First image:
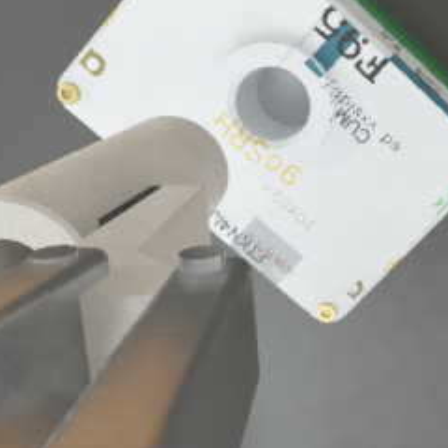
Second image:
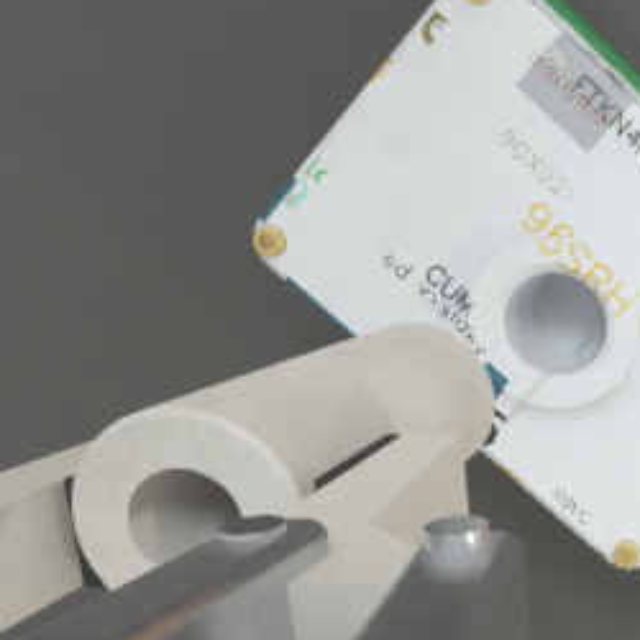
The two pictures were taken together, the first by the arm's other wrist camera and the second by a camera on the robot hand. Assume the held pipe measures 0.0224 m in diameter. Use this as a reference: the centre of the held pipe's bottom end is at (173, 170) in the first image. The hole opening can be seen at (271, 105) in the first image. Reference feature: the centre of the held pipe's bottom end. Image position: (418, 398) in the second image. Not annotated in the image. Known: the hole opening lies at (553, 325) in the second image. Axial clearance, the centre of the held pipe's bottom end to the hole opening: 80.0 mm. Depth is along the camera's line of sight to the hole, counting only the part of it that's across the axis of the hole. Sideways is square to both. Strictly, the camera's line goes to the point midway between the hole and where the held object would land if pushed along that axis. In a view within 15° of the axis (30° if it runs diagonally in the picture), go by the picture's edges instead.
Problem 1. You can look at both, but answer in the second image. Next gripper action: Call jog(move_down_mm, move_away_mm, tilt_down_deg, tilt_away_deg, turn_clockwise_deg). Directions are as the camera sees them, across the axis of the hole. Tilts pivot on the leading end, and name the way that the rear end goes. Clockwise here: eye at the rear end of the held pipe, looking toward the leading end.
jog(0.2, 0.1, 0, 0, 0)
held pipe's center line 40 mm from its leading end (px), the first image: (78, 233)
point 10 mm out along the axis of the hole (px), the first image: (262, 110)
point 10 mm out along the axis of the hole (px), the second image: (541, 332)
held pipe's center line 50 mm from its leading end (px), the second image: (235, 498)
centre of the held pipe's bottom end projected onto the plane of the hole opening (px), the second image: (553, 324)
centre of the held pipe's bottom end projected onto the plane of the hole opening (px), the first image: (271, 105)
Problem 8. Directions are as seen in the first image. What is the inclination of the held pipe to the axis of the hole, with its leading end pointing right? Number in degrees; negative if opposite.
0
